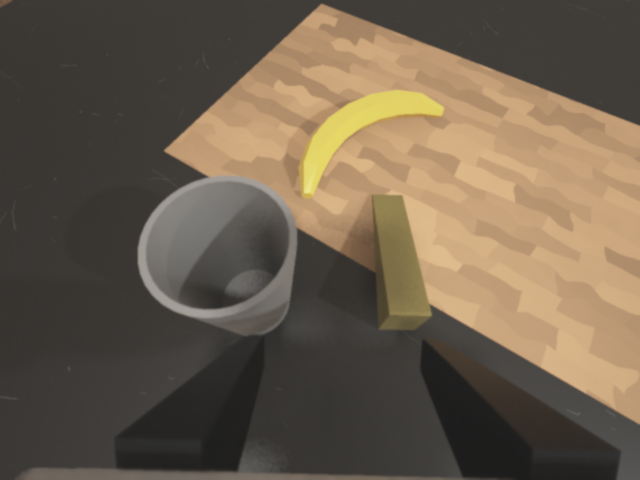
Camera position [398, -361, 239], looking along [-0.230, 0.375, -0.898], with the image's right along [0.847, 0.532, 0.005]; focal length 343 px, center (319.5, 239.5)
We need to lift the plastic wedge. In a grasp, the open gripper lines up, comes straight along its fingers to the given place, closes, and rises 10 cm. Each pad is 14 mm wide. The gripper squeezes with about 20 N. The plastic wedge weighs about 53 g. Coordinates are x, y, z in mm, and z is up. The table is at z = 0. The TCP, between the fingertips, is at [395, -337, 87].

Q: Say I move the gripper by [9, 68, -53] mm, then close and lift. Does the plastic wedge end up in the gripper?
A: Yes
